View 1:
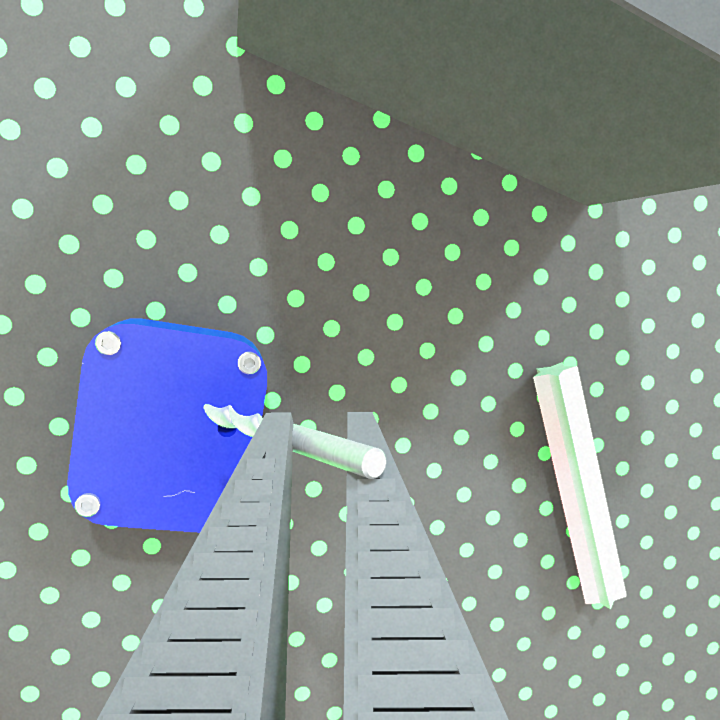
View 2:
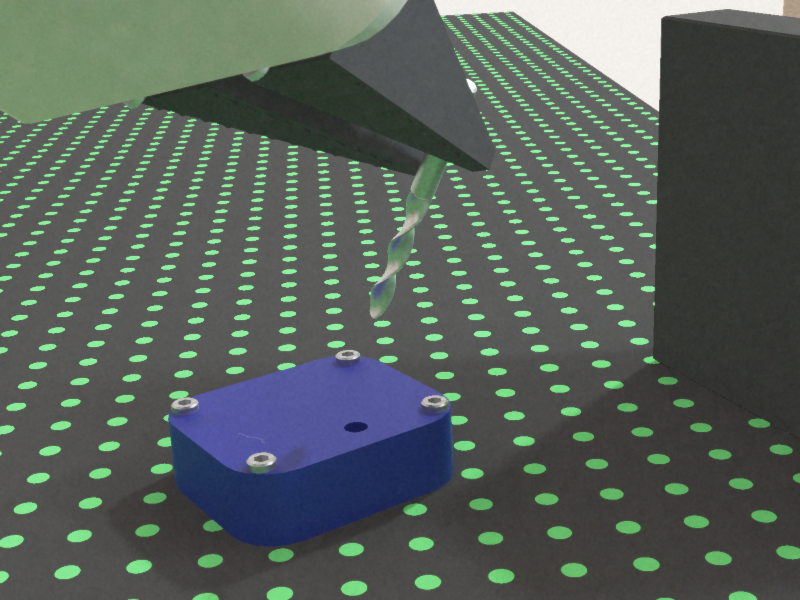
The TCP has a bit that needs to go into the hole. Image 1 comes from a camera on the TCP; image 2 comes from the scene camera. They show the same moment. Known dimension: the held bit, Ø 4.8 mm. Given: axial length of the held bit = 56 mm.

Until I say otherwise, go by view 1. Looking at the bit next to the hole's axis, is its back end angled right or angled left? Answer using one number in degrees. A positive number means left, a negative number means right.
-27
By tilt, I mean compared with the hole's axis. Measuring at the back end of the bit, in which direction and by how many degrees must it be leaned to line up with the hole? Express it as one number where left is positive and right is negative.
+27°
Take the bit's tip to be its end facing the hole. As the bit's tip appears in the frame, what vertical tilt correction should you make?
Tip tilted up
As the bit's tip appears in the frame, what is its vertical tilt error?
Tip tilted down
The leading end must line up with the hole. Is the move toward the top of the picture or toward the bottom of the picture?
down
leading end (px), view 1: [211, 411]
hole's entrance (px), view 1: [227, 428]
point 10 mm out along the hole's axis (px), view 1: [227, 438]
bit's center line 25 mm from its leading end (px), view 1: [270, 430]
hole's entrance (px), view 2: [355, 427]
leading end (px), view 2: [374, 312]
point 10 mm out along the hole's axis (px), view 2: [353, 382]
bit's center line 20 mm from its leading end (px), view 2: [404, 236]
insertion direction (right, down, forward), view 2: [0.05, 0.94, 0.34]
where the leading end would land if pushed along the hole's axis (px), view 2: [380, 407]
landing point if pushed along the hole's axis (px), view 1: [213, 391]
